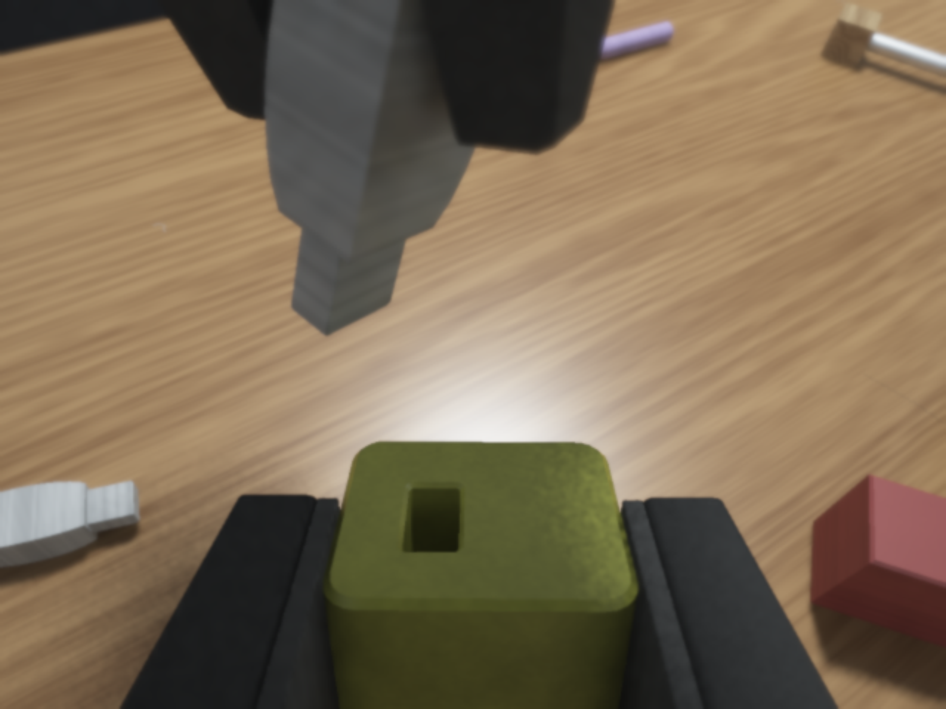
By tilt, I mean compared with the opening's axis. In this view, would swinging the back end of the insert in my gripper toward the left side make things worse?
No
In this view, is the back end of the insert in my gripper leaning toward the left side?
No
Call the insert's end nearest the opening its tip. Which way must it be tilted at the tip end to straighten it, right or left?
right
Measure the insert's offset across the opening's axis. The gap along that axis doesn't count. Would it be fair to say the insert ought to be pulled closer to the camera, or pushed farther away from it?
pulled
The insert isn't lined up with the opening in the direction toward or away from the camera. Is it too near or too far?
Too far
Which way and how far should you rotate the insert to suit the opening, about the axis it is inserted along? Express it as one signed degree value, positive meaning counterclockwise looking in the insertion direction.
+36°
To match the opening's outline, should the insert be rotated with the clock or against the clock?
against
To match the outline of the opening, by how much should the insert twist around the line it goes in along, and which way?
Anticlockwise, 36°.
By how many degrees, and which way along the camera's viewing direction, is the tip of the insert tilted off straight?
13° away from the camera
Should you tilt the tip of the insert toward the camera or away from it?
toward
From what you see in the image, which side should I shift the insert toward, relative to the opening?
The right
